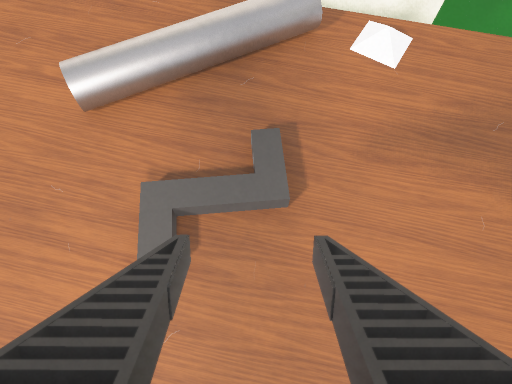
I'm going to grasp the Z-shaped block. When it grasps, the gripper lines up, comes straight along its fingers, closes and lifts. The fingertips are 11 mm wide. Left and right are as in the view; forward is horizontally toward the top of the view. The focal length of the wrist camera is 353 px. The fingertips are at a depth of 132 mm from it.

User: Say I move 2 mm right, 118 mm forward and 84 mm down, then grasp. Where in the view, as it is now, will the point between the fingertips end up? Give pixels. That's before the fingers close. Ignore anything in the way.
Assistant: (255, 124)

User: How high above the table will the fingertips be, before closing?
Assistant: 21 mm

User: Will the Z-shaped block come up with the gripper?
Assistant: No.

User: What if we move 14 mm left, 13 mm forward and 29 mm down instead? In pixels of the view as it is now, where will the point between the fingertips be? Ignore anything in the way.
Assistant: (220, 238)
